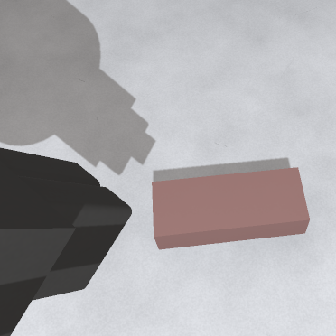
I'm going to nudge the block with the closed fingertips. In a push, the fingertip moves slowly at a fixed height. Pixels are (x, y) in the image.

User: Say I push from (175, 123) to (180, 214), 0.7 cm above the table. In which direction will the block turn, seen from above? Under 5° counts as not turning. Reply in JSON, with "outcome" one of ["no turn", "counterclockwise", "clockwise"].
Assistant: {"outcome": "counterclockwise"}
